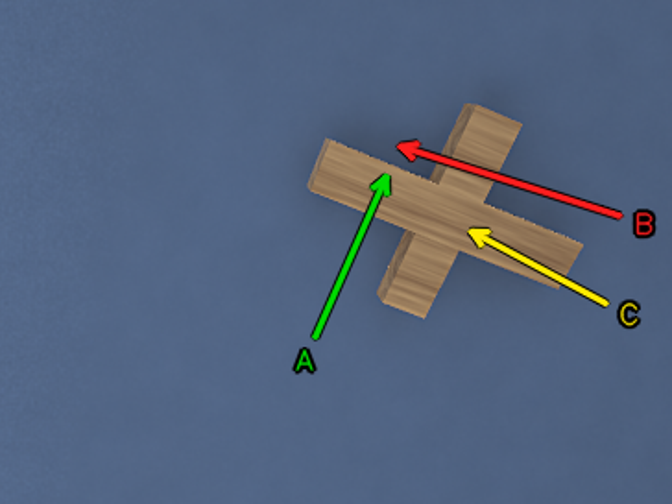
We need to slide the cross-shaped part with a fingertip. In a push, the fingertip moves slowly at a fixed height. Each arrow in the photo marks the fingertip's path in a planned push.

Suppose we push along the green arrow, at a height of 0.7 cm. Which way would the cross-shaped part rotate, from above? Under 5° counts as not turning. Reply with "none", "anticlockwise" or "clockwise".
clockwise
